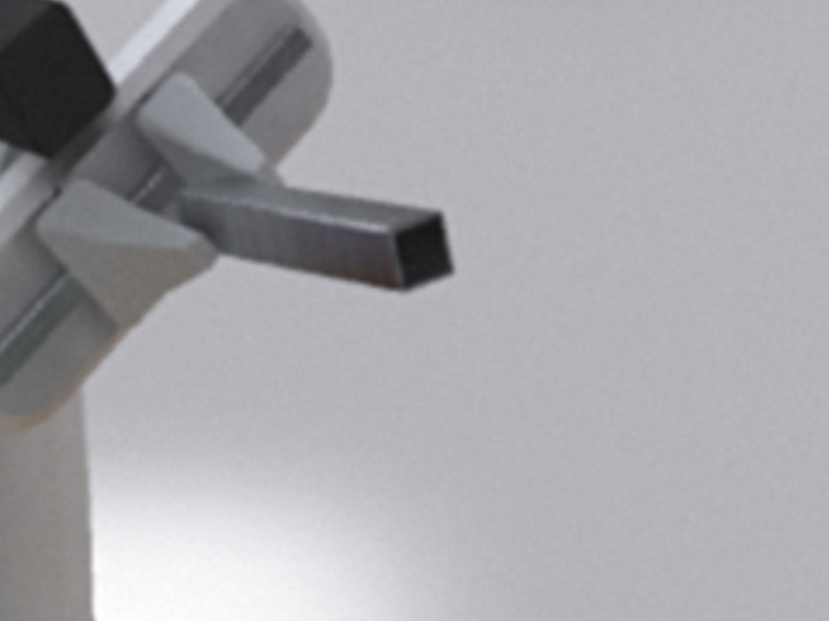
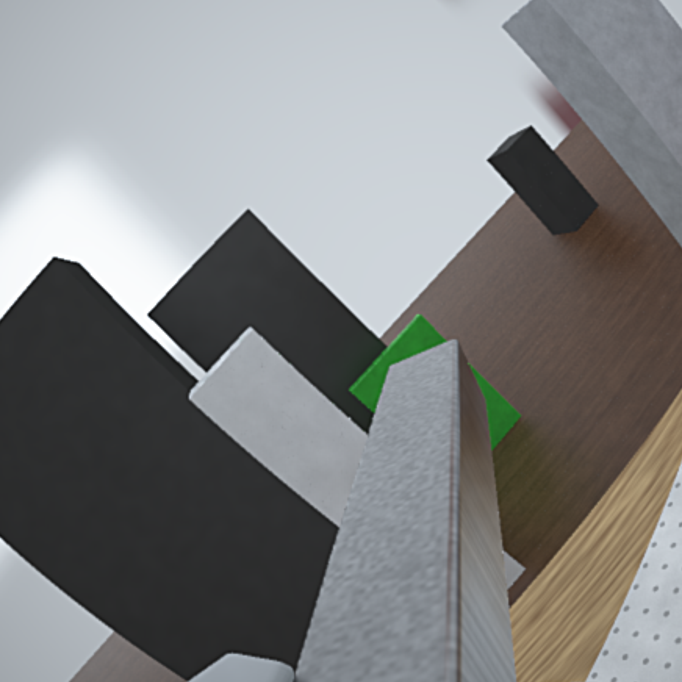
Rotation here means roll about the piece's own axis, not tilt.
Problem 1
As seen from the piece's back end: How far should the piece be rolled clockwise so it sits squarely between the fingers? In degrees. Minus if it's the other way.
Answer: 29
